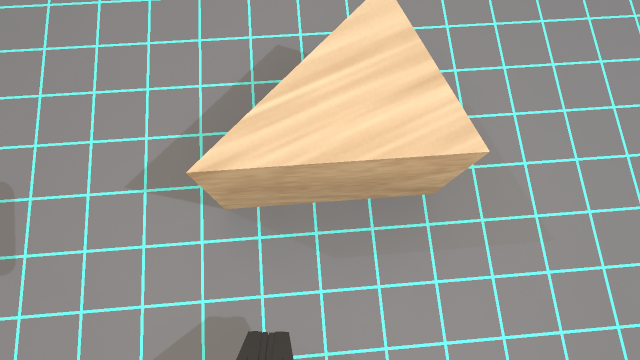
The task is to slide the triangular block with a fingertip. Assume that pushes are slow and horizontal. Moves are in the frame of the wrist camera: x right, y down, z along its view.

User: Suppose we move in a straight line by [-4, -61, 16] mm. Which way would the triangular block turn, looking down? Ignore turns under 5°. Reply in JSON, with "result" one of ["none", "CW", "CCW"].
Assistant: {"result": "CW"}
